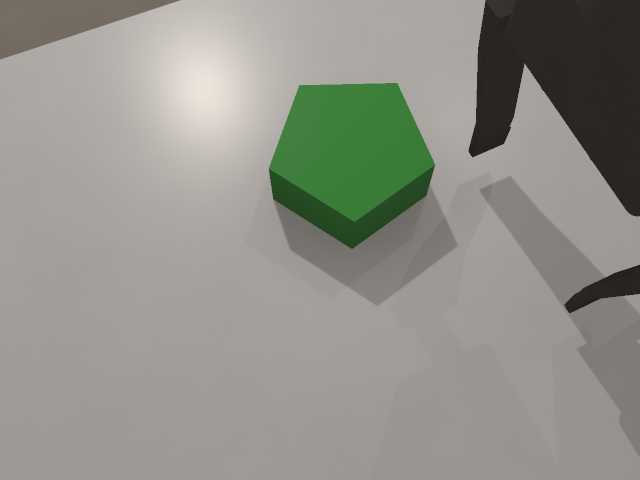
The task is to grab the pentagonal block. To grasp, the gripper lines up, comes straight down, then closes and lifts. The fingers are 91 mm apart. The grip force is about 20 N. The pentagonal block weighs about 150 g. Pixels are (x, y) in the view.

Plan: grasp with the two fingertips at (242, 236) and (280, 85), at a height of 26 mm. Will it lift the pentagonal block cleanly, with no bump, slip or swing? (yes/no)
no
